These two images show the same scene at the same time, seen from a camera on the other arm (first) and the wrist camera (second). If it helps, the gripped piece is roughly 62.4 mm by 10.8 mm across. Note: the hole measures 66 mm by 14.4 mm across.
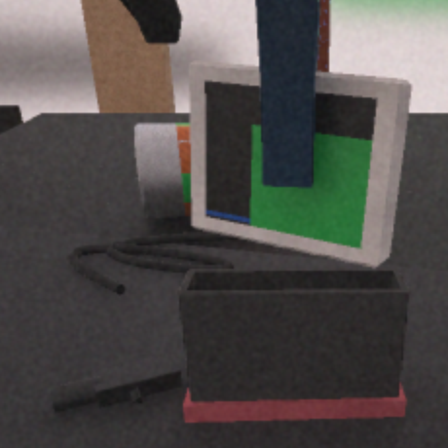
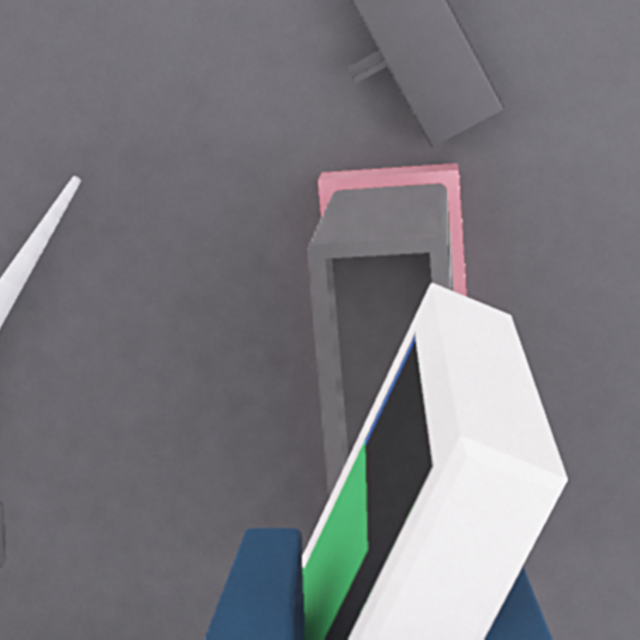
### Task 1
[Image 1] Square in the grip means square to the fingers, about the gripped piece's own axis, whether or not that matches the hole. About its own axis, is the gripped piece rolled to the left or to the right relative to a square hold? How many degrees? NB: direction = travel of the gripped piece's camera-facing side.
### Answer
25 degrees left
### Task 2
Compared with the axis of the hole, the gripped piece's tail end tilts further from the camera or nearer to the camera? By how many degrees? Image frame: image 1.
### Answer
4 degrees further
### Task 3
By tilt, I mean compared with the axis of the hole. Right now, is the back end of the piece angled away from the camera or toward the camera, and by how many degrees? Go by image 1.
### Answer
Away from the camera, 4 degrees
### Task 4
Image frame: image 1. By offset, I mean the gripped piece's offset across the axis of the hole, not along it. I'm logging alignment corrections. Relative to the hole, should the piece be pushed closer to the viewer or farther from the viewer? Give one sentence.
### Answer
It should be pushed farther from the viewer.
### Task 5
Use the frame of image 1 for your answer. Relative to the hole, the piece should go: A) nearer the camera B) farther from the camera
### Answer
B
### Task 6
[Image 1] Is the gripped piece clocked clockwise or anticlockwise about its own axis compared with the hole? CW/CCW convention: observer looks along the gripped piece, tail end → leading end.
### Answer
clockwise
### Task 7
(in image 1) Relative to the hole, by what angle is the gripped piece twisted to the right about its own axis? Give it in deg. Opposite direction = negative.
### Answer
-28
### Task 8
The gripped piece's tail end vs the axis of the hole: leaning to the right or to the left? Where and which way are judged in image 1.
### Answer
right
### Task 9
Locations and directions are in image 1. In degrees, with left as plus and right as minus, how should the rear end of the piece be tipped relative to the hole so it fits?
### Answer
+4°
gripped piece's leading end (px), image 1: (287, 244)
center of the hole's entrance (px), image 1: (295, 280)
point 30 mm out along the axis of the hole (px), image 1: (295, 187)
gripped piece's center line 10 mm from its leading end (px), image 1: (288, 211)
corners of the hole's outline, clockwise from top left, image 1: (194, 271), (393, 270), (401, 289), (186, 290)
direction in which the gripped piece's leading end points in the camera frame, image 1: [-0.09, 0.92, 0.38]
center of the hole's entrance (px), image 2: (394, 480)
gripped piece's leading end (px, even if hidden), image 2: (371, 500)
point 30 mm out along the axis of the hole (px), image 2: (384, 576)
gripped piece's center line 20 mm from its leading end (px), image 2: (374, 577)
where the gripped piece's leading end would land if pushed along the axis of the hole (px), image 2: (376, 464)
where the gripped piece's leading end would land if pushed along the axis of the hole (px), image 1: (287, 283)
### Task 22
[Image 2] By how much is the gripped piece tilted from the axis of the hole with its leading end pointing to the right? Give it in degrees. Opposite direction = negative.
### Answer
-4
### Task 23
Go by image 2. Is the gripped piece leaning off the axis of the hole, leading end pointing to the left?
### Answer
yes
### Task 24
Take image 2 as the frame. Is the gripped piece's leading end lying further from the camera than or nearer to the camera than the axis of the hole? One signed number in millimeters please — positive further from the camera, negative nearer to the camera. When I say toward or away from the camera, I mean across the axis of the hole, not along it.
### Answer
-2.1
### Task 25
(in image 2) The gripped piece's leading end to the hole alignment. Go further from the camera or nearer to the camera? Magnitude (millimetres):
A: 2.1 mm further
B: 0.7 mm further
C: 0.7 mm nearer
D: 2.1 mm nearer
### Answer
A
